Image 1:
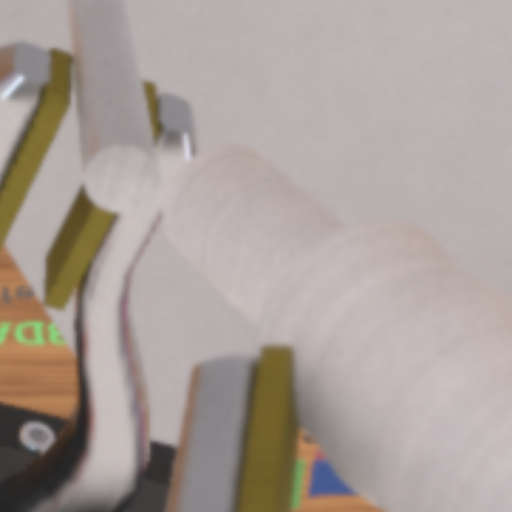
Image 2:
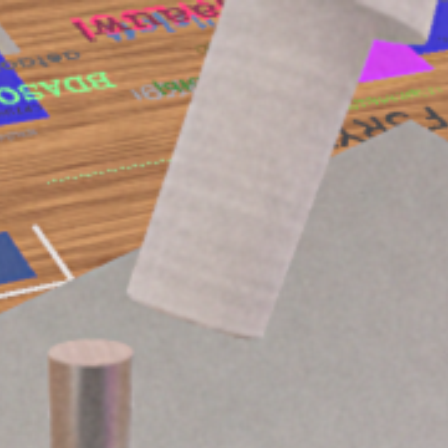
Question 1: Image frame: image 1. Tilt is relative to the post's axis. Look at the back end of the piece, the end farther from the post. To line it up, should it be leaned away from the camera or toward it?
Toward it
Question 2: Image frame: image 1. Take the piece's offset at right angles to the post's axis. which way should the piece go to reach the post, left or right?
left
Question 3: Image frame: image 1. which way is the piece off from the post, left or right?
right
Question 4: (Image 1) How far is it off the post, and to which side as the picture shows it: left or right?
7 mm to the right
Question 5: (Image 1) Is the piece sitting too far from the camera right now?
Yes
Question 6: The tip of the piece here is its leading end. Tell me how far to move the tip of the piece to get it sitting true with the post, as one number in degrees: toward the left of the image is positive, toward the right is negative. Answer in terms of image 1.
-20°
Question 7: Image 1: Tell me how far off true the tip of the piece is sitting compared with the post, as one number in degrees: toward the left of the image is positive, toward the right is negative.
20°
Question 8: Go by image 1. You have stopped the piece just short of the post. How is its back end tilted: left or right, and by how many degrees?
Right, 20°
